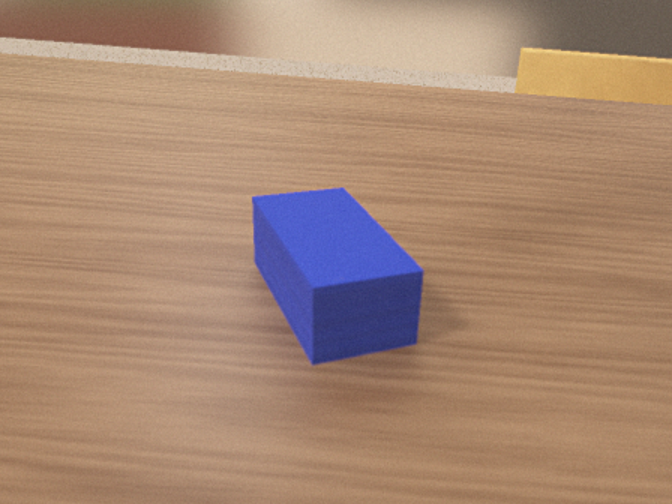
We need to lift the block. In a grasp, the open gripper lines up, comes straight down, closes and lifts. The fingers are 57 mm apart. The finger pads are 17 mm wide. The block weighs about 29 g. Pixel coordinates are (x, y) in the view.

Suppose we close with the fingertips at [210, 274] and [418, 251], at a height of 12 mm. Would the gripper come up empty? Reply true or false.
false
